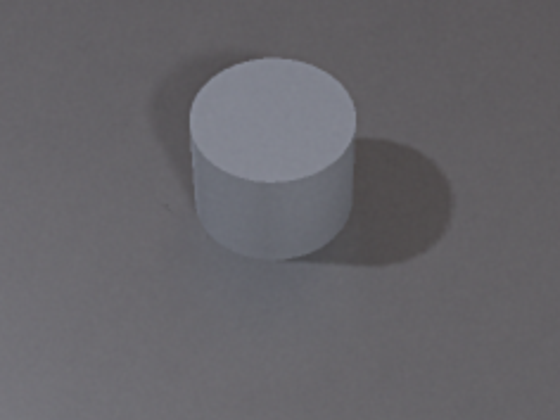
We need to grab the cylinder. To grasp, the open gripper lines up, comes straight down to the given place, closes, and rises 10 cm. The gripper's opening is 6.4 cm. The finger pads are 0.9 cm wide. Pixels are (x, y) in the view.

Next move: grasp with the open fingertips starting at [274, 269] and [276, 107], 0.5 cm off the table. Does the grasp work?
Yes.
